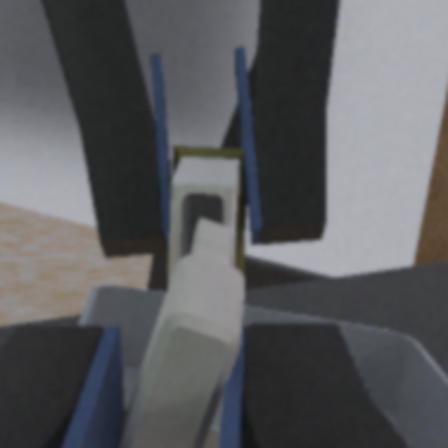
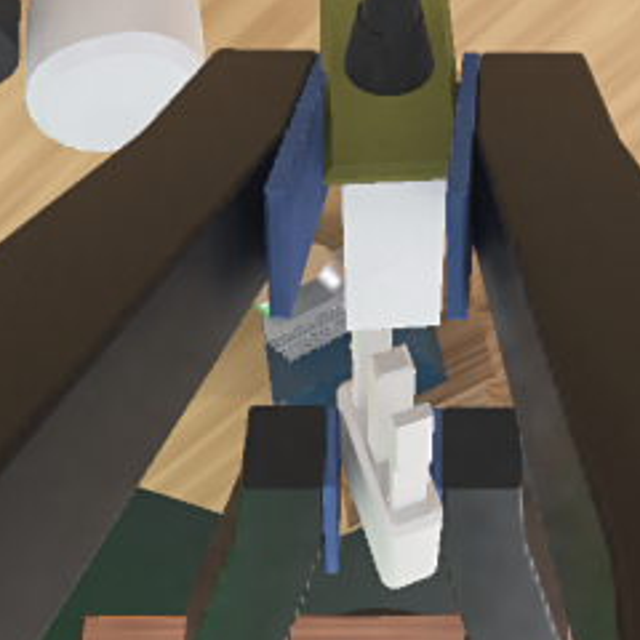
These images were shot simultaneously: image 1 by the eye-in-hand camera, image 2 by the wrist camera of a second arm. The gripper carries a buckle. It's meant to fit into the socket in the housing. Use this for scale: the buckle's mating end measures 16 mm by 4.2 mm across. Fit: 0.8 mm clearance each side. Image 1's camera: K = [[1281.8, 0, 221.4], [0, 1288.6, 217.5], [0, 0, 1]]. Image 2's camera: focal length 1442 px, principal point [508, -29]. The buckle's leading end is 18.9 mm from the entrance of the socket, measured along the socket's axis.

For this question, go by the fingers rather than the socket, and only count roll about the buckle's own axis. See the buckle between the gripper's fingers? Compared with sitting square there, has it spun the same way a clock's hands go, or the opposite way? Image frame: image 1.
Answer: It has spun the same way as a clock's hands, by 21°.
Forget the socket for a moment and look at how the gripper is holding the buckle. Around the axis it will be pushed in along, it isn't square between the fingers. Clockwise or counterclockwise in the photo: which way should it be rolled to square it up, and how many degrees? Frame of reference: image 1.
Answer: counterclockwise, 21 degrees
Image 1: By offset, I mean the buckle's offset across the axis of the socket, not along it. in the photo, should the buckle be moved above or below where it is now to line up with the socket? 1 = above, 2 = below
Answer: 2
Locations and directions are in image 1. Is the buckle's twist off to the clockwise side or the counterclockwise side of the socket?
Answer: clockwise
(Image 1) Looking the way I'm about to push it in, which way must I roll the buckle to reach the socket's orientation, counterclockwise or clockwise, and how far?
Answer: Counterclockwise, 16°.
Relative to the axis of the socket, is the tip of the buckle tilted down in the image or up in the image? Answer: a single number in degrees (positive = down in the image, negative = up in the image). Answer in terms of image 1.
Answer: -5
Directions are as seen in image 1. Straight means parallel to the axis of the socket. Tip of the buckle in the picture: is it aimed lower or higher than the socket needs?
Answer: higher
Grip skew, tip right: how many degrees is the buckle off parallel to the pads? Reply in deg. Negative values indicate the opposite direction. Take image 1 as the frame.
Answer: 0
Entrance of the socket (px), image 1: [200, 258]
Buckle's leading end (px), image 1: [197, 278]
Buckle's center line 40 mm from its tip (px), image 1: [170, 421]
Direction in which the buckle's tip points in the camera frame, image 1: [0.04, -0.27, 0.96]
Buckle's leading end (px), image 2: [391, 360]
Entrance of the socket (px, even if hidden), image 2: [388, 239]
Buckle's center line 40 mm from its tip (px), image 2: [386, 507]
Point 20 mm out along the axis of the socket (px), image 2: [387, 352]
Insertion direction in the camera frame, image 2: [0.06, -0.73, -0.68]
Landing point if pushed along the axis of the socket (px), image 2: [392, 254]
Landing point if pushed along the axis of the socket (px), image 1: [204, 245]
